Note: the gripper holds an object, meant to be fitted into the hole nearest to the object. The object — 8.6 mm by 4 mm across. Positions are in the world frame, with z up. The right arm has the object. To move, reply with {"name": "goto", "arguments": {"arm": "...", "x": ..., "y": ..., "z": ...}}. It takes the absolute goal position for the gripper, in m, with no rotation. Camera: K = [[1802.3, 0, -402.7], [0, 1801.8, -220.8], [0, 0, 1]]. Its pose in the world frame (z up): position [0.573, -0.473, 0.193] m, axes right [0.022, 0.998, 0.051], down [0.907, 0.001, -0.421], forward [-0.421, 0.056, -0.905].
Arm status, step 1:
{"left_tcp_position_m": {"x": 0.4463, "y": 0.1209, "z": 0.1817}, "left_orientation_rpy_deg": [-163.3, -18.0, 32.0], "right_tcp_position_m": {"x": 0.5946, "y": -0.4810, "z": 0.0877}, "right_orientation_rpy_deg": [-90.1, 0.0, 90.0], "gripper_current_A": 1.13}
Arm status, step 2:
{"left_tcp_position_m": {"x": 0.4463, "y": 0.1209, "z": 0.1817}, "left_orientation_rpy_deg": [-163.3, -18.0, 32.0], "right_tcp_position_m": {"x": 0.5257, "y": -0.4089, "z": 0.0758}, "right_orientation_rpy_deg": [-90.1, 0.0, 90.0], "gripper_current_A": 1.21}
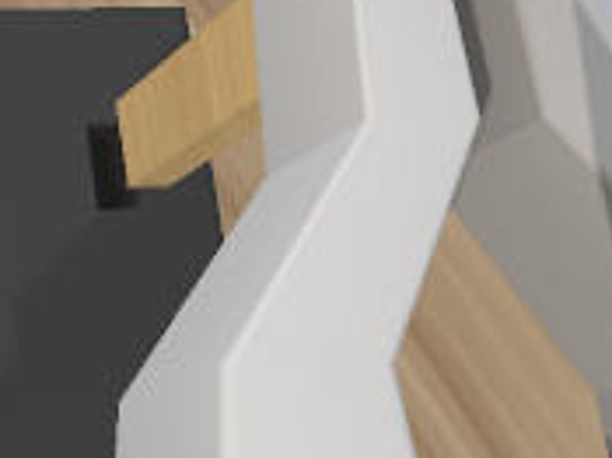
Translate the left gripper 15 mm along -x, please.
{"name": "goto", "arguments": {"arm": "left", "x": 0.4313, "y": 0.1209, "z": 0.1817}}
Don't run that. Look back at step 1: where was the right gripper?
{"x": 0.5946, "y": -0.4810, "z": 0.0877}
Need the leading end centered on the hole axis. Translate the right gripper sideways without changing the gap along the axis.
{"name": "goto", "arguments": {"arm": "right", "x": 0.5258, "y": -0.4089, "z": 0.0758}}
